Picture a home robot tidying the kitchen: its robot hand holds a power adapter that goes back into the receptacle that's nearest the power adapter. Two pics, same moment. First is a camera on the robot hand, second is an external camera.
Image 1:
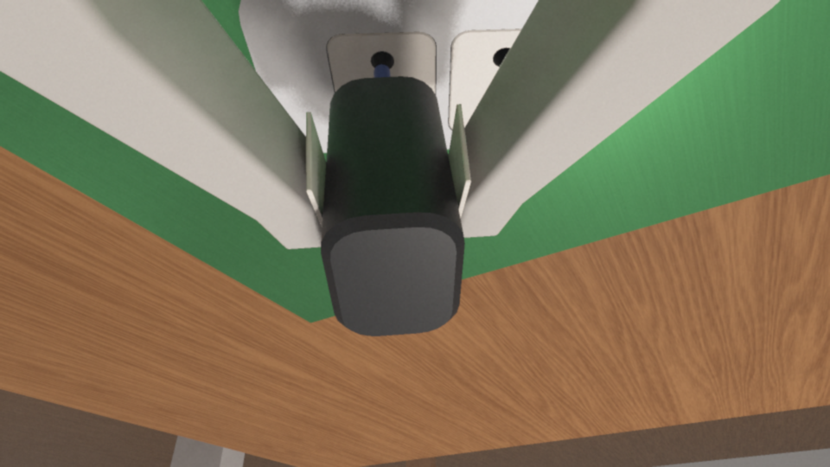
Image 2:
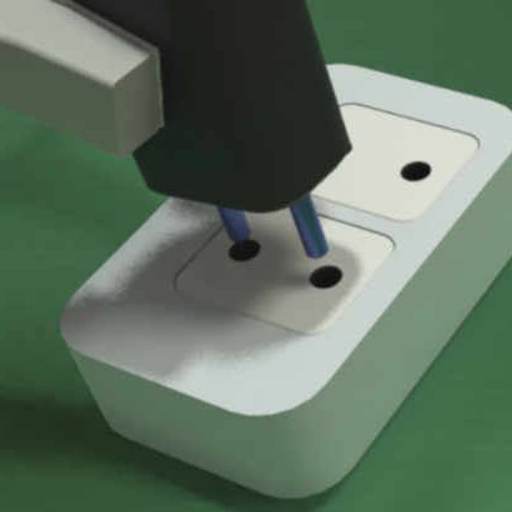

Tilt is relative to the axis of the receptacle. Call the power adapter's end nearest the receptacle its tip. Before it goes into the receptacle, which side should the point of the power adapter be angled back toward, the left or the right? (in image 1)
It should be angled back toward the right.
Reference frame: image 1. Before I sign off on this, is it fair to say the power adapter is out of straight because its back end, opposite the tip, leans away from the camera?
No
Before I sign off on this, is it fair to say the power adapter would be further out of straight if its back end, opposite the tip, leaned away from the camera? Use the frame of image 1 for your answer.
No
